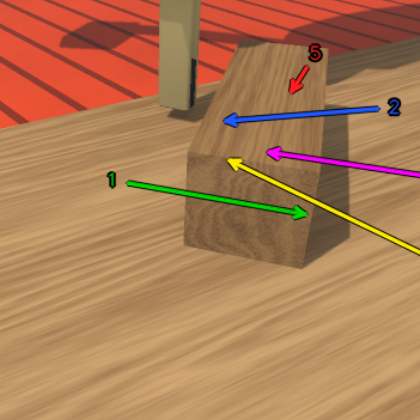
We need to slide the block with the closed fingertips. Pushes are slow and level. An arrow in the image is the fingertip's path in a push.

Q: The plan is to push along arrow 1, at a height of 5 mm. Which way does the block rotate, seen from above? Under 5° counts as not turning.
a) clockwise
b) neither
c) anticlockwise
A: c
